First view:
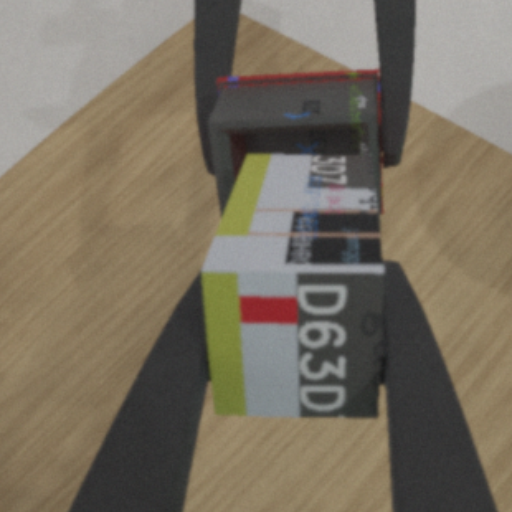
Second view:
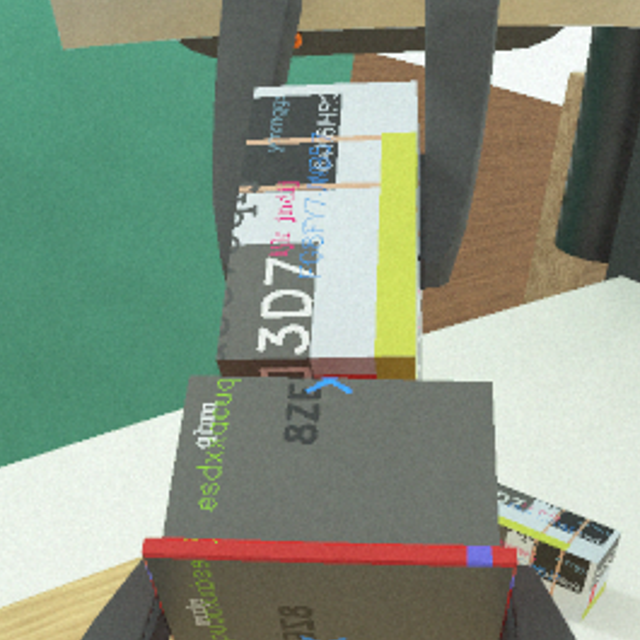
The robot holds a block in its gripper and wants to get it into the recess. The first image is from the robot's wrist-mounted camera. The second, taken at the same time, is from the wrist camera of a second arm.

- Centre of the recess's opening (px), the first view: (297, 193)
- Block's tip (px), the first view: (309, 212)
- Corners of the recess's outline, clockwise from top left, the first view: (227, 138), (358, 131), (364, 245), (242, 250)
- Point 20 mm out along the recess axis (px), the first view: (292, 243)
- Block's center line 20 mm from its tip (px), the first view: (304, 256)
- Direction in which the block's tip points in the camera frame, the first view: [0.00, -0.34, 0.94]
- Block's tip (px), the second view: (324, 411)
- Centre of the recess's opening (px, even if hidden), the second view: (343, 467)
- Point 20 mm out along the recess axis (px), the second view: (350, 347)
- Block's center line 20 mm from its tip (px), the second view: (332, 289)
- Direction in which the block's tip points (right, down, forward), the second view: [-0.01, 0.86, -0.51]
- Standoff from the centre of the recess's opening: 8.8 mm
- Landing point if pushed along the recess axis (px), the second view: (320, 466)
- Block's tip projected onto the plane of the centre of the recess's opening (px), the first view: (311, 192)
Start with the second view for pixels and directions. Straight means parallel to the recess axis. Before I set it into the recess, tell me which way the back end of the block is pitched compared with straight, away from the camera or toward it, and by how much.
Toward the camera by 7°
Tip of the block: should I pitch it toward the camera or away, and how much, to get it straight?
Toward, 7°
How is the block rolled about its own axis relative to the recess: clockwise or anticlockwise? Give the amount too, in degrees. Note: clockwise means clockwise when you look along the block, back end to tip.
4° clockwise
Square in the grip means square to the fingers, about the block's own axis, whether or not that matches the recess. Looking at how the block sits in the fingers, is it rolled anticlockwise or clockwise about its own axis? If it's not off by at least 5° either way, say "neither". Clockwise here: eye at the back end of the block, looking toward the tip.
neither
